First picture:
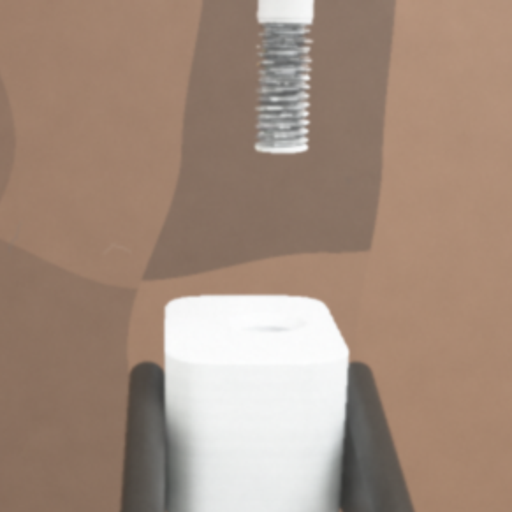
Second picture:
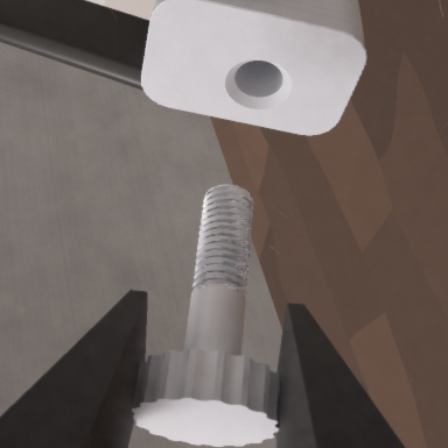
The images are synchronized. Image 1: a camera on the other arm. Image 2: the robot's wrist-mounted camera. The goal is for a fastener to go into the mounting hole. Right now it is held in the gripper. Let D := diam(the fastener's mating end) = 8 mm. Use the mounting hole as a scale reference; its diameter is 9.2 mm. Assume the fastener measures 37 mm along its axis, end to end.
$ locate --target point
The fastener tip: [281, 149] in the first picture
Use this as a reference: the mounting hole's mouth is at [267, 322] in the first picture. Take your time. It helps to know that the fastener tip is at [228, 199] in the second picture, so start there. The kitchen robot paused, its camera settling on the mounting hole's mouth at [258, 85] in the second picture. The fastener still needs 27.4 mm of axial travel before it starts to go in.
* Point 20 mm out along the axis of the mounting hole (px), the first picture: [270, 195]
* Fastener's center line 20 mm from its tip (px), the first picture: [285, 7]
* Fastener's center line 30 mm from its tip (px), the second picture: [210, 373]
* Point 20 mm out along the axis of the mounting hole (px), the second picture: [253, 164]
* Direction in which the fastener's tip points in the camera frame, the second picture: [0.12, -0.72, 0.68]
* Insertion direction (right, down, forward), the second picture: [0.12, -0.72, 0.68]
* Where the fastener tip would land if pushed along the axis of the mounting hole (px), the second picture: [239, 85]
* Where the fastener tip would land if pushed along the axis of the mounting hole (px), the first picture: [276, 327]
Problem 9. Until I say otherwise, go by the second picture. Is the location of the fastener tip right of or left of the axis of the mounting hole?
Left
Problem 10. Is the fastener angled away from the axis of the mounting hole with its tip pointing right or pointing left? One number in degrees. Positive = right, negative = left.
0
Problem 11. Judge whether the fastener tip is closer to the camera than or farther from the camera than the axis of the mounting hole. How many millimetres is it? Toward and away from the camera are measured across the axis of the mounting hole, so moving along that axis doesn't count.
Farther, 1 mm
